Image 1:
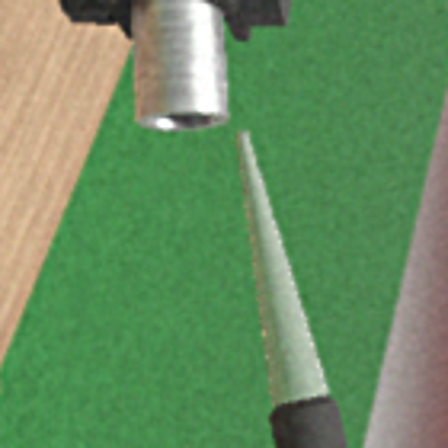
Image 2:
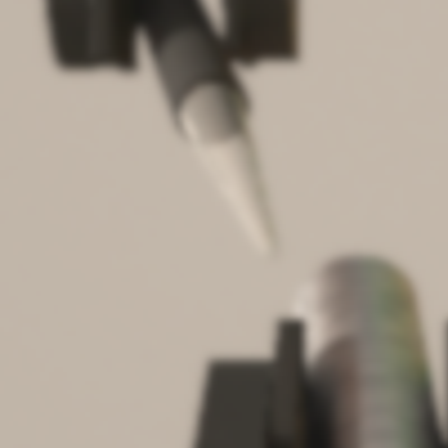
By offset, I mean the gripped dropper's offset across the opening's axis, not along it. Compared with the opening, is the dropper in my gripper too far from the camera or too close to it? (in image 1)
It's too close to the camera.
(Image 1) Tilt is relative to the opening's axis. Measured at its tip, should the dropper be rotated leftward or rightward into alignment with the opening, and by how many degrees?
Rightward, 9.3°
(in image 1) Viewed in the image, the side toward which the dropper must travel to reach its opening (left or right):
Left
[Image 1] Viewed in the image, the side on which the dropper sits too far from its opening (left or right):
Right
